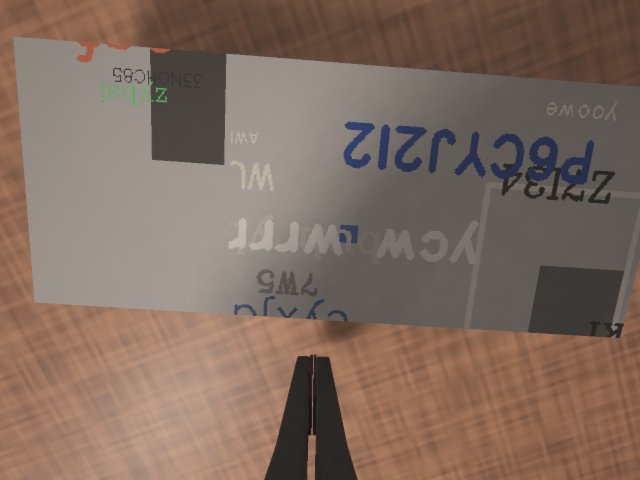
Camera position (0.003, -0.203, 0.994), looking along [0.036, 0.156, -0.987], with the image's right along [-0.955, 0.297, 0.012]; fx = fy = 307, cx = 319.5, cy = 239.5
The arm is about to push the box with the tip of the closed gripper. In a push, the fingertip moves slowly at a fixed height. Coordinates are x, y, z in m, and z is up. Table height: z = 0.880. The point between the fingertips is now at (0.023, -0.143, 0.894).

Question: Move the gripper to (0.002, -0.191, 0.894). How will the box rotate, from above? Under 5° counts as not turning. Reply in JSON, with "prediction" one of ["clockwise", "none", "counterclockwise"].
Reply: {"prediction": "none"}

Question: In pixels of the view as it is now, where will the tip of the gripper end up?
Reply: (331, 226)
